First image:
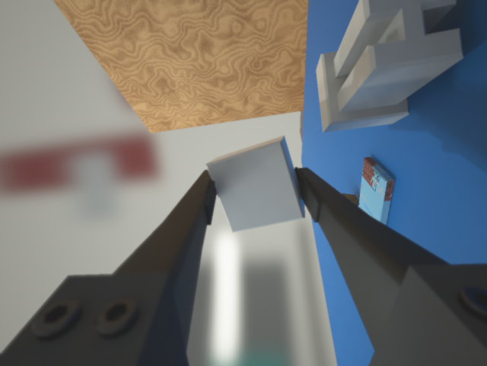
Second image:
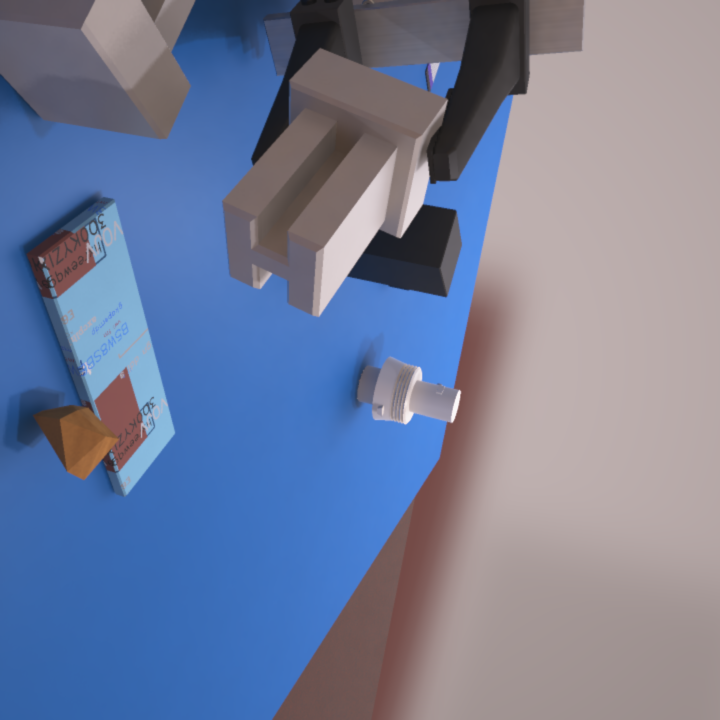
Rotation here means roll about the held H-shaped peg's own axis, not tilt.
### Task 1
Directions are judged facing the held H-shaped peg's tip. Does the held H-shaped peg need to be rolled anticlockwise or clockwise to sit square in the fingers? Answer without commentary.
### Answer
Anticlockwise
